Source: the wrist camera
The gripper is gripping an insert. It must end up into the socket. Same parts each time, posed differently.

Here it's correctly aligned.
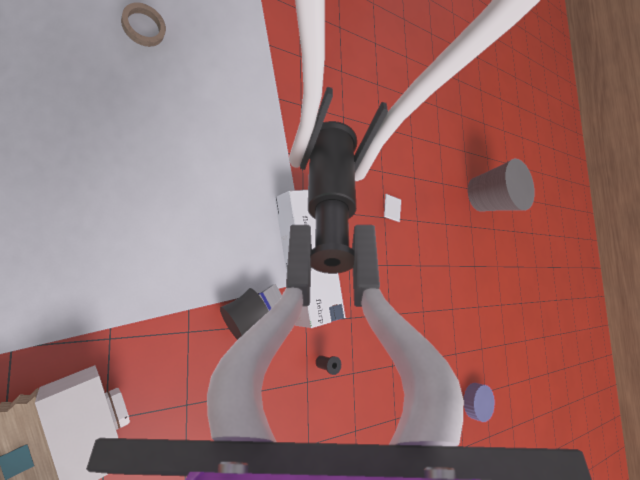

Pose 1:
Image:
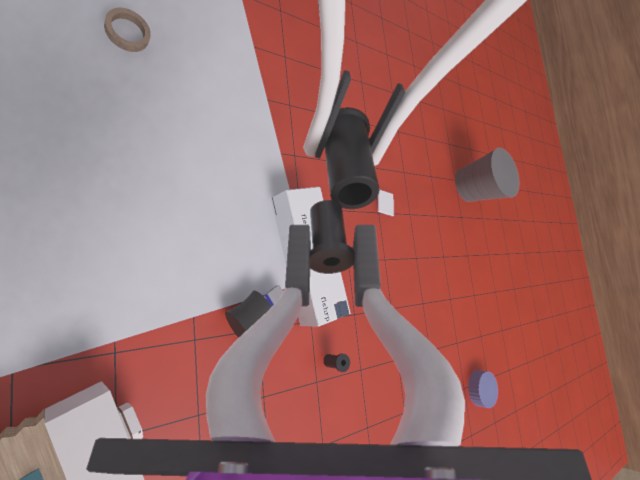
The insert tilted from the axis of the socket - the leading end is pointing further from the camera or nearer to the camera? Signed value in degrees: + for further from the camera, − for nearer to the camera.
0
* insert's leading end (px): (325, 210)
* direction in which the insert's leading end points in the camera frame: [-0.07, -0.81, 0.59]

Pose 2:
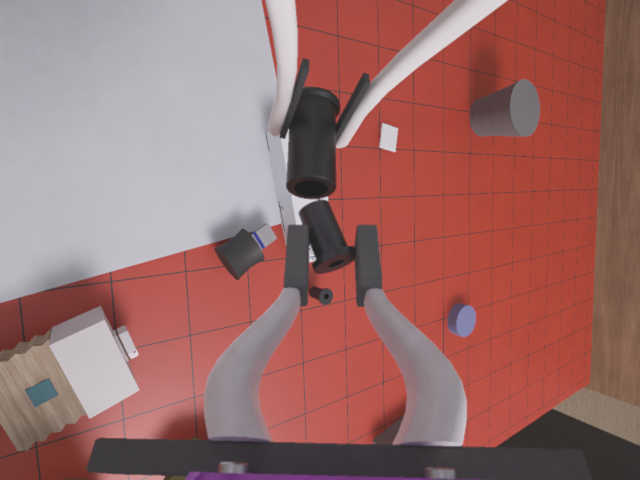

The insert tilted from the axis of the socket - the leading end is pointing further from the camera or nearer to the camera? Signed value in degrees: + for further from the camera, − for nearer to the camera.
3
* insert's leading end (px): (313, 208)
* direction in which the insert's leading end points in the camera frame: [-0.35, -0.86, 0.37]

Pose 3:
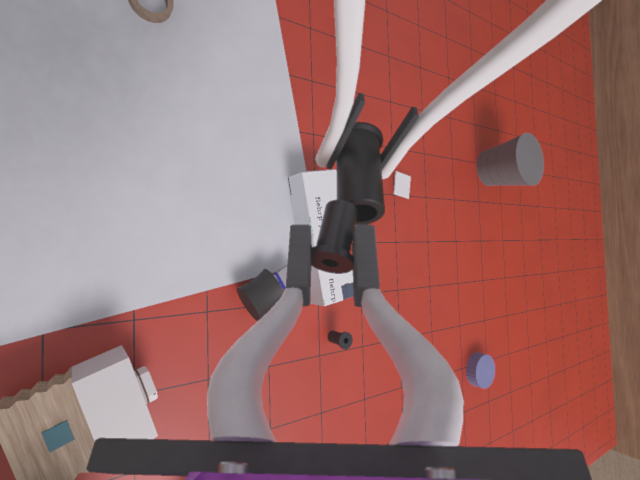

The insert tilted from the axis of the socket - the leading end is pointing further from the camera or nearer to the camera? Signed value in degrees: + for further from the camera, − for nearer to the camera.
2
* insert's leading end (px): (341, 209)
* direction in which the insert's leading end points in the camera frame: [0.21, -0.85, 0.49]

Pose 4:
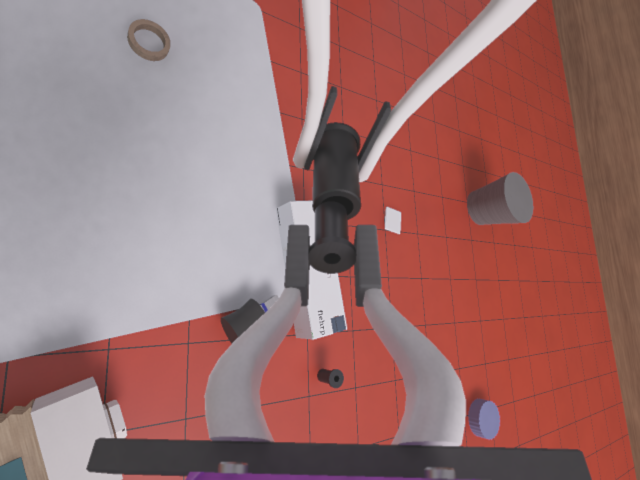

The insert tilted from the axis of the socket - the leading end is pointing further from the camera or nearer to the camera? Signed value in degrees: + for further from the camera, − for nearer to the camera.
7
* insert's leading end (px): (330, 213)
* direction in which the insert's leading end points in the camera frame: [0.01, -0.71, 0.70]

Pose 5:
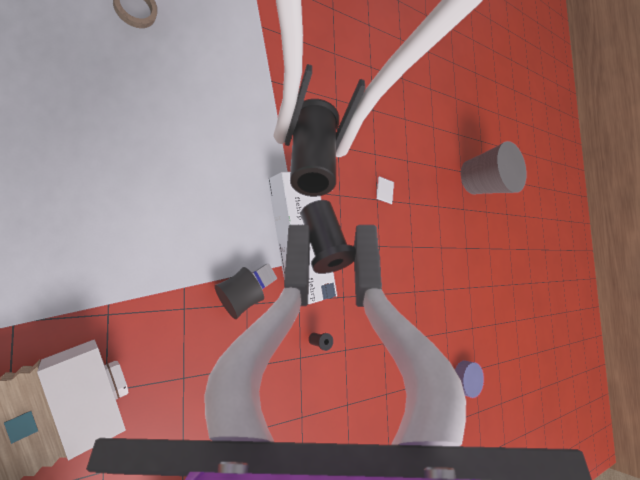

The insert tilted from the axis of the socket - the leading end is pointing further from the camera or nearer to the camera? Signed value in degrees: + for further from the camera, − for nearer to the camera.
-4
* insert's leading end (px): (316, 209)
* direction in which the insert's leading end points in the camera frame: [-0.30, -0.84, 0.45]

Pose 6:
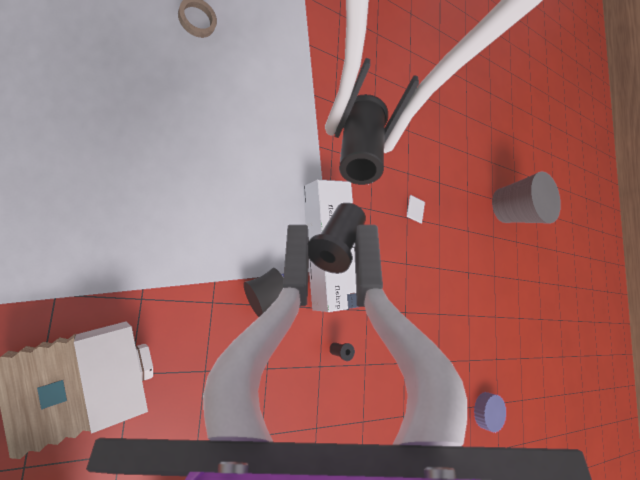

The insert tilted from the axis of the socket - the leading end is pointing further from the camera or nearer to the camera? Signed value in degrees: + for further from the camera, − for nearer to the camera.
7
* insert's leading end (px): (350, 215)
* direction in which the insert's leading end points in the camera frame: [0.41, -0.66, 0.63]

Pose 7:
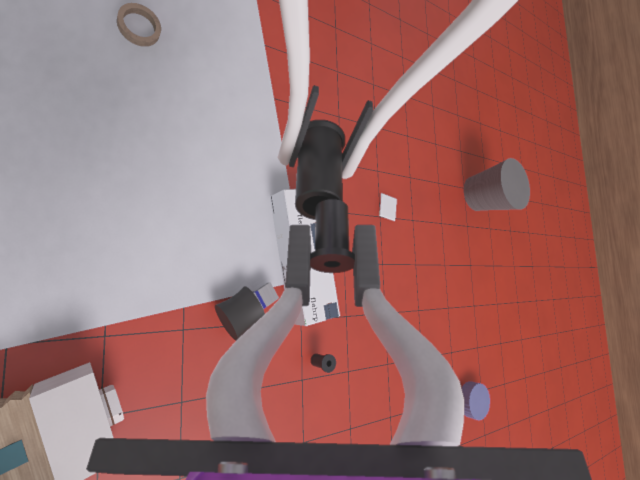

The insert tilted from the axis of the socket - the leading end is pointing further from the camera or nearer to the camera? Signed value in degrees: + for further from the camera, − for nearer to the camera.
-7
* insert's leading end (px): (331, 208)
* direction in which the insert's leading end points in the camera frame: [0.02, -0.88, 0.47]
